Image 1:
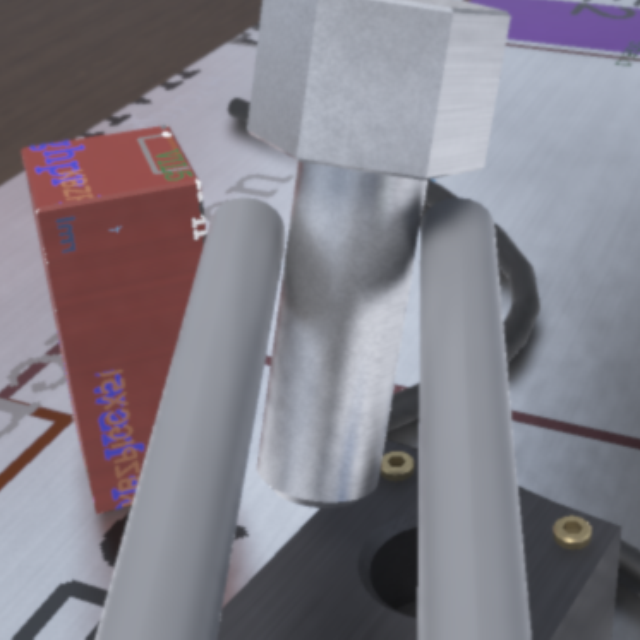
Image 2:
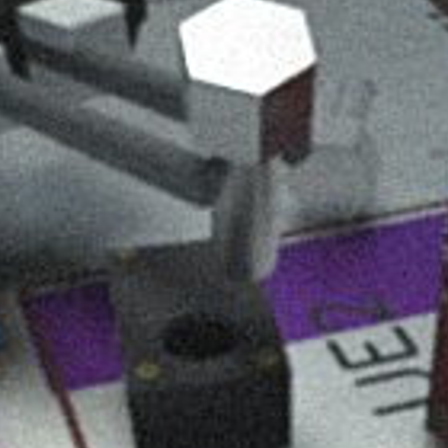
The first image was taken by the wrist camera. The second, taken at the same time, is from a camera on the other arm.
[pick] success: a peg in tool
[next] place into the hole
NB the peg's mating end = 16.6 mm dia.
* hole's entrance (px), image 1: [433, 561]
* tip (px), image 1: [315, 485]
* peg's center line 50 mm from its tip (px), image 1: [369, 125]
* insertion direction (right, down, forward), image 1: [0.01, 0.88, 0.48]
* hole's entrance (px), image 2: [200, 336]
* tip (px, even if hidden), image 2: [244, 261]
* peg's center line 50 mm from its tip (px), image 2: [246, 106]
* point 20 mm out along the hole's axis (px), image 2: [196, 268]
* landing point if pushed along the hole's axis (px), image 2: [245, 311]
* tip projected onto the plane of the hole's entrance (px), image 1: [321, 566]

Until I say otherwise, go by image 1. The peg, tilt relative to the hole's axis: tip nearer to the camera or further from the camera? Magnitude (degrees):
nearer, 14°

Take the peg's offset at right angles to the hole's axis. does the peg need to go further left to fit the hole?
no

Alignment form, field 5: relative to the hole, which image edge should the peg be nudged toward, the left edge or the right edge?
Right edge

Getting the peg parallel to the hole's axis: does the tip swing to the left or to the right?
right

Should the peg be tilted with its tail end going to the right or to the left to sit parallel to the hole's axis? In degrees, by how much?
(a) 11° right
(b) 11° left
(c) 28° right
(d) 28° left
b

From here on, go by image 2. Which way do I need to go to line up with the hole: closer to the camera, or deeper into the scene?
Closer to the camera.

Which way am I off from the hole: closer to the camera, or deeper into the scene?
Deeper into the scene.
